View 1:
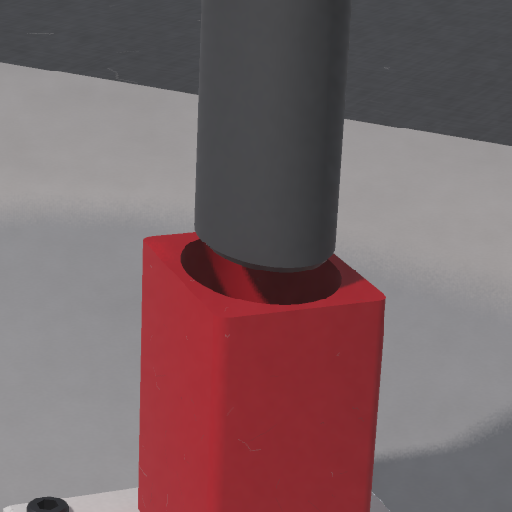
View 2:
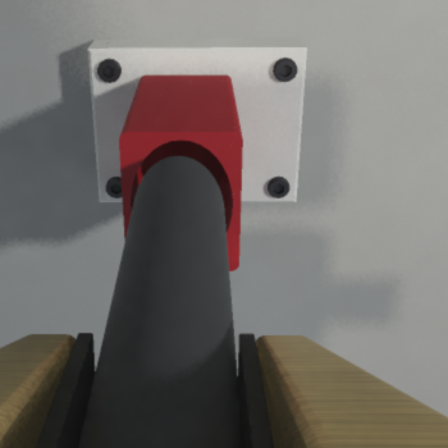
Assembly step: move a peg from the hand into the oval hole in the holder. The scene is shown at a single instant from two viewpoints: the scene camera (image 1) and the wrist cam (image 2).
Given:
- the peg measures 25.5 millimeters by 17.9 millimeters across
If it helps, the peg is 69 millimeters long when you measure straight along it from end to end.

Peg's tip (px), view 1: (263, 243)
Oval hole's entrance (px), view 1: (259, 266)
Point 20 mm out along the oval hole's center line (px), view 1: (266, 125)
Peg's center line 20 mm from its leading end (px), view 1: (270, 100)
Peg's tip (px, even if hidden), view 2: (179, 212)
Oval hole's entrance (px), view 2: (181, 205)
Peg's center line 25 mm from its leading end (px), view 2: (174, 286)
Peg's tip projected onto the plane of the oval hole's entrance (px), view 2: (179, 205)
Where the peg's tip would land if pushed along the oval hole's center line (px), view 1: (262, 266)
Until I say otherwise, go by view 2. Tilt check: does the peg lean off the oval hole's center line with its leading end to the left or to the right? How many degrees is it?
0°
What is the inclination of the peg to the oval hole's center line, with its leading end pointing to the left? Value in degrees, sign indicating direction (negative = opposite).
0
